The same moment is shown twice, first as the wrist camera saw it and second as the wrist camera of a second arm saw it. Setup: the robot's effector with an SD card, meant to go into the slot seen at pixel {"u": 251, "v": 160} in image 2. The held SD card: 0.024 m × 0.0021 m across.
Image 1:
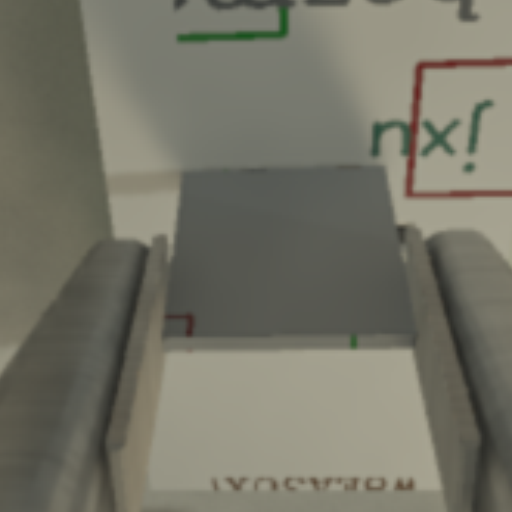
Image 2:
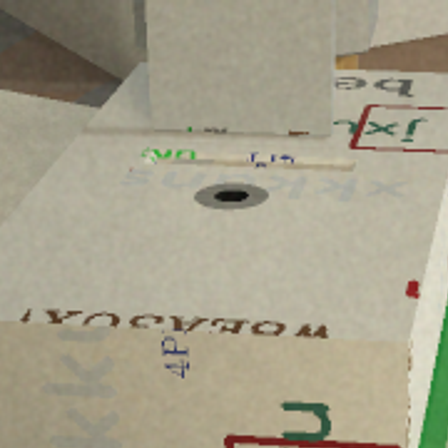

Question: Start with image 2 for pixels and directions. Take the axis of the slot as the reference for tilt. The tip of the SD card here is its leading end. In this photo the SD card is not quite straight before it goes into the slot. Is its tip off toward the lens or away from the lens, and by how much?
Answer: Toward the lens, 6°
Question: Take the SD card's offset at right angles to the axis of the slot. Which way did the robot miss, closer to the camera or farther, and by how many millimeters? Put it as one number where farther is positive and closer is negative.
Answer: +10.5 mm
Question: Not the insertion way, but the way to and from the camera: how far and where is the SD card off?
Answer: 10.5 mm too far from the camera
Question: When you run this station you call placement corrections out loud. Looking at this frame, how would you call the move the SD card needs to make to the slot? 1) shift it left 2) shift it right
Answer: 2
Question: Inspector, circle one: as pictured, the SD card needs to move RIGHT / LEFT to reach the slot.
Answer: Right
